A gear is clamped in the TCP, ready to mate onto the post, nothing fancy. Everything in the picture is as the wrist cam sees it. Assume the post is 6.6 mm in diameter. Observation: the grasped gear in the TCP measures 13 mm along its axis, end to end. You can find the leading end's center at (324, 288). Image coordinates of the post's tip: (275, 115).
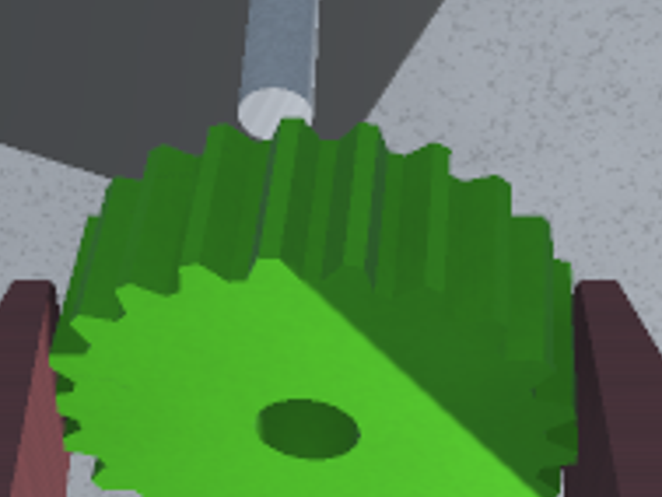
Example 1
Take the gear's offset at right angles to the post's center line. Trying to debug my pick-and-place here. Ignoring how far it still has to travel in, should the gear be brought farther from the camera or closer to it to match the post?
Farther

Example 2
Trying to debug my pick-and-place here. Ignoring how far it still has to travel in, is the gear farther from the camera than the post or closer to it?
Closer

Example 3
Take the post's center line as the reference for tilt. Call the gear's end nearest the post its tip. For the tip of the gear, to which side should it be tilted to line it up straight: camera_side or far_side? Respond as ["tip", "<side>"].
["tip", "far_side"]

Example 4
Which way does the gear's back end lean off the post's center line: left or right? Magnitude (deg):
4 deg left

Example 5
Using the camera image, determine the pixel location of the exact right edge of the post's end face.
(312, 117)

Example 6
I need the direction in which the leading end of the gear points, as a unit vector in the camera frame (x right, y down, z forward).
[0.11, -0.63, 0.77]

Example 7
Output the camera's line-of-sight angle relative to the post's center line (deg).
45

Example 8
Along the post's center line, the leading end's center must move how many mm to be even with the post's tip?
20.4 mm

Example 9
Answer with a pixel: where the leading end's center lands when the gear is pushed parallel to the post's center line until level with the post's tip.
(332, 105)
